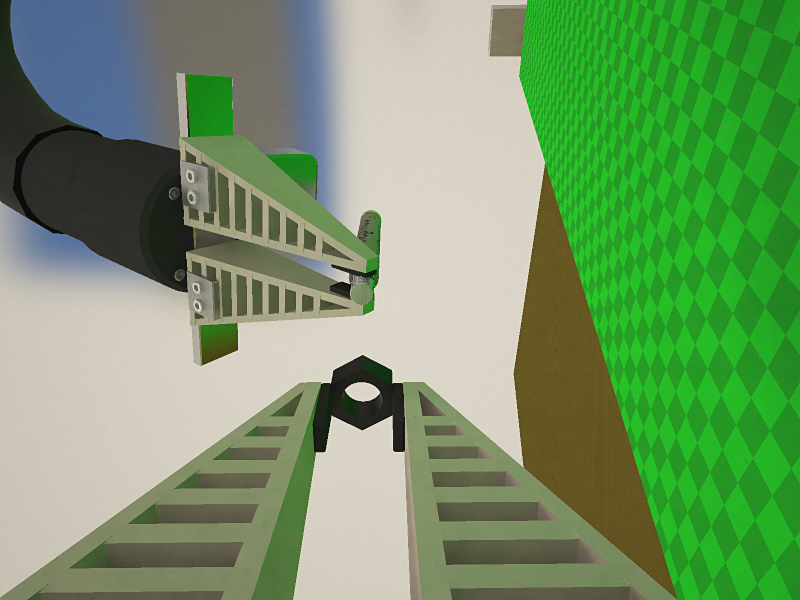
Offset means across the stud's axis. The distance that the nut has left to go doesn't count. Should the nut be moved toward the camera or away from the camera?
away from the camera
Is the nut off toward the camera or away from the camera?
toward the camera
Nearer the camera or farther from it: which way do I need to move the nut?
Farther from it.
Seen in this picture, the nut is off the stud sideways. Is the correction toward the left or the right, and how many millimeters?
Toward the left, 2.8 mm
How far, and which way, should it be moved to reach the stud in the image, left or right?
2.8 mm left
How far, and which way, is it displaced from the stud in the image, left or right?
2.8 mm right
